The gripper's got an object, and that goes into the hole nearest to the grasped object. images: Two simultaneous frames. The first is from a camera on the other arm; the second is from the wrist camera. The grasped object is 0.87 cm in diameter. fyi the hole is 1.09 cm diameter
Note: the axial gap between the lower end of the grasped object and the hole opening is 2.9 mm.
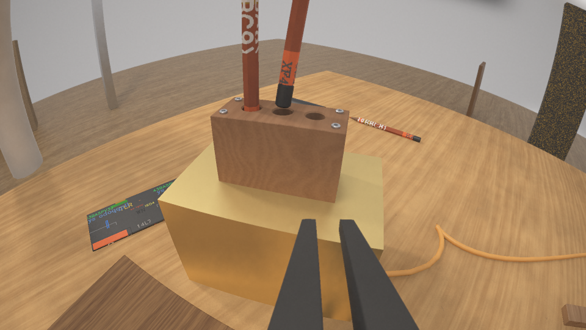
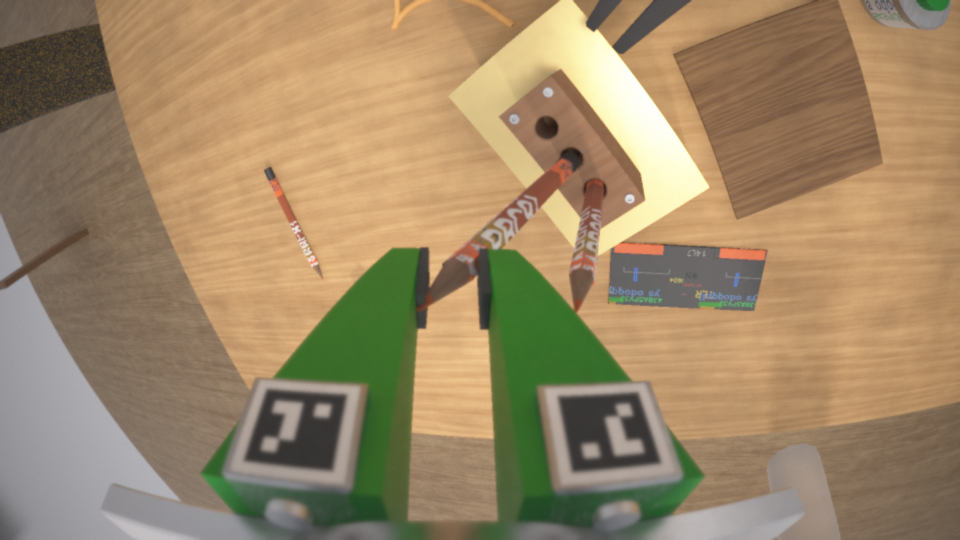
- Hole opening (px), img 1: [282, 111]
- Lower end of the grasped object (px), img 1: [282, 106]
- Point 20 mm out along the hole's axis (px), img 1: [283, 76]
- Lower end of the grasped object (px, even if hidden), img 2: [570, 161]
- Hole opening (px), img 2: [571, 159]
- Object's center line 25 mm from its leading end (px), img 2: [555, 175]
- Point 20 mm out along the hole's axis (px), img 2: [567, 171]
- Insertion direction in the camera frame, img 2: [0.27, -0.48, 0.83]
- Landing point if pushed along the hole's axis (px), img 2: [571, 159]
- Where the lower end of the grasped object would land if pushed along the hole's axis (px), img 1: [282, 110]
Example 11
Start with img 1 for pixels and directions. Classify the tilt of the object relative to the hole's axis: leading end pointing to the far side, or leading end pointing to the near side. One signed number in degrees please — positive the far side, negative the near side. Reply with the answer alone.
-4
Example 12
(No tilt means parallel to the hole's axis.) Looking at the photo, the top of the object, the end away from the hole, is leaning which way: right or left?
right
